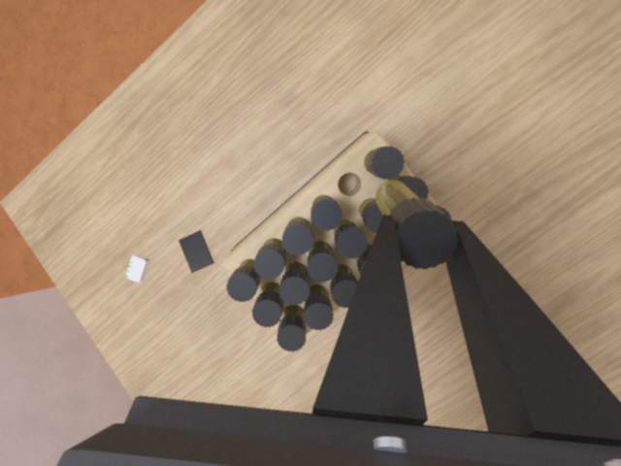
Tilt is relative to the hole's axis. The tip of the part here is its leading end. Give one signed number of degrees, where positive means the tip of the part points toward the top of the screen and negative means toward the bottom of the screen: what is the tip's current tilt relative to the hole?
7
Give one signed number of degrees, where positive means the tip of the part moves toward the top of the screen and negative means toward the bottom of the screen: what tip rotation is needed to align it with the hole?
-7
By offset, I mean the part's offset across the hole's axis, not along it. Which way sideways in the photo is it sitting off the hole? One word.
right
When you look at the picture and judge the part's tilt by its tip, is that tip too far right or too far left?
The tip is too far right.
